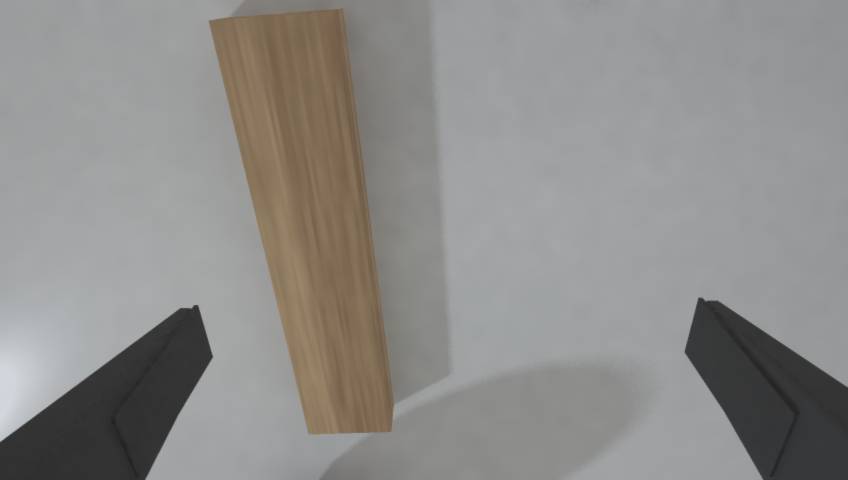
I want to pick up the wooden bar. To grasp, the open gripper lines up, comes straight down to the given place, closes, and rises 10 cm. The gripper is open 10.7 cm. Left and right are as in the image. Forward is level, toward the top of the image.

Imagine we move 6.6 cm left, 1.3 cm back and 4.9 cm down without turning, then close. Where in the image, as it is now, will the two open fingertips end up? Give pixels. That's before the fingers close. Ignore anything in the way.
(75, 266) and (403, 261)

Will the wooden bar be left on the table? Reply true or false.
false

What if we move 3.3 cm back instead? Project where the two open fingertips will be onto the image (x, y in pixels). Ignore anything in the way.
(231, 435) and (658, 433)

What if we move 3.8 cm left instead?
(41, 328) and (516, 322)

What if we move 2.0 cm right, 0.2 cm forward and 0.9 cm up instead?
(282, 350) and (816, 344)
